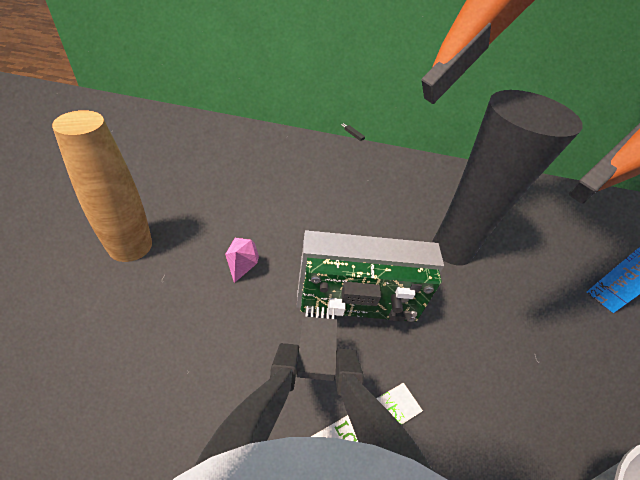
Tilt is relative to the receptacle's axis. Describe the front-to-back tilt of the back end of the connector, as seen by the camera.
Leaning toward the camera
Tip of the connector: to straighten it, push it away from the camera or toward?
Toward
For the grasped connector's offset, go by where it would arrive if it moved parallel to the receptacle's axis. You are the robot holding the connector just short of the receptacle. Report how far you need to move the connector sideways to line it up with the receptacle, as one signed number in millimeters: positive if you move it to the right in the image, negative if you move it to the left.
+20.6 mm
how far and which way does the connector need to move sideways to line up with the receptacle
20.6 mm right
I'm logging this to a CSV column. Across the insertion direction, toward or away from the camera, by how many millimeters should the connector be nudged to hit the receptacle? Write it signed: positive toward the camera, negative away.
-8.7
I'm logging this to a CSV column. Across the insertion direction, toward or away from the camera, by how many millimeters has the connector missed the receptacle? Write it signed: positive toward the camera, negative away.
8.7
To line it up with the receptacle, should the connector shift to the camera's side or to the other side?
the other side
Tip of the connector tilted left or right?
Right
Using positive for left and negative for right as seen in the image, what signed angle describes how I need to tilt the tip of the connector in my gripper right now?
2°
